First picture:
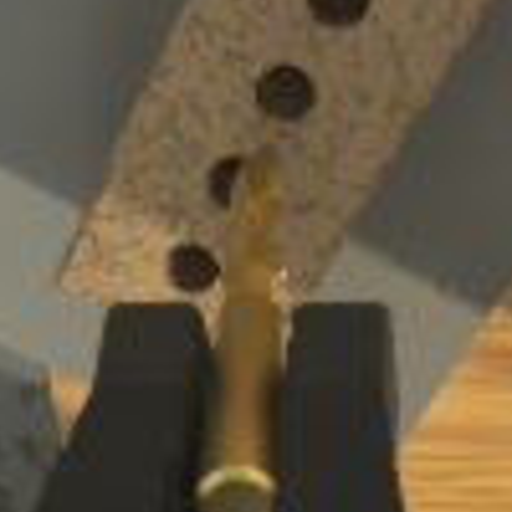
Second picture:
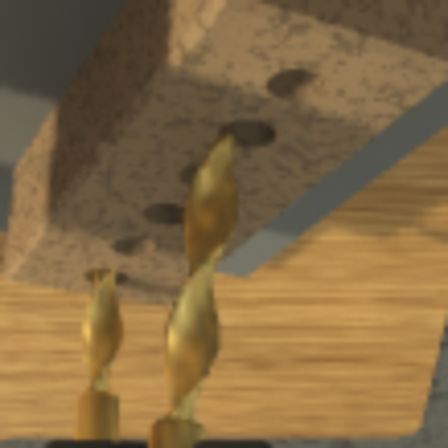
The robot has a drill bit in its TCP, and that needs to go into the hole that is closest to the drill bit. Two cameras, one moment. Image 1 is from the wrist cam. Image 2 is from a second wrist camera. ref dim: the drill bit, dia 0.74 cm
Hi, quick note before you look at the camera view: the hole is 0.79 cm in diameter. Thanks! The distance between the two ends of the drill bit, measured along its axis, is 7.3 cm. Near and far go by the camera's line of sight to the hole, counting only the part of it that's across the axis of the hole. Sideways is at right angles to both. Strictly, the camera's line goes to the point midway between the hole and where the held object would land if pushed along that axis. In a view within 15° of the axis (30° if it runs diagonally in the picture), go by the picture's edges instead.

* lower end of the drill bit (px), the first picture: (262, 167)
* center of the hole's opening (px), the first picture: (236, 183)
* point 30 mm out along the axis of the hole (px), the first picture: (198, 296)
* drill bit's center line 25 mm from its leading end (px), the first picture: (255, 254)
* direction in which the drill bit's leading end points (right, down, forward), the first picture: [-0.12, -0.49, 0.86]
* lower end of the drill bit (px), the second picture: (222, 145)
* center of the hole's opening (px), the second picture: (247, 134)
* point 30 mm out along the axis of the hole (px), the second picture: (240, 339)
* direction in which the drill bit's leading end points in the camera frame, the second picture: [0.09, -0.97, 0.23]
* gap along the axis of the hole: 0.4 mm
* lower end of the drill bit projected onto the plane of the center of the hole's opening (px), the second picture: (222, 143)
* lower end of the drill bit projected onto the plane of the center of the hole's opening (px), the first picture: (262, 166)
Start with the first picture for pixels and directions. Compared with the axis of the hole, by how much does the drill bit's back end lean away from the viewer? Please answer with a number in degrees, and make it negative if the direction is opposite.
-3
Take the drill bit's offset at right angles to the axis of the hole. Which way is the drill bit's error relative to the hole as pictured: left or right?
Right
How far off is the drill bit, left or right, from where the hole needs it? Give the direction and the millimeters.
2.5 mm right
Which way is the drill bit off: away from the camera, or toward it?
toward
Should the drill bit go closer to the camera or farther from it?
Farther
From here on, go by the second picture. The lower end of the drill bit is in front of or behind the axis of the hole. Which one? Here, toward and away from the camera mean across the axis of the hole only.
behind
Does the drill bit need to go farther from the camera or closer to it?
Closer to the camera, by 2.8 mm.
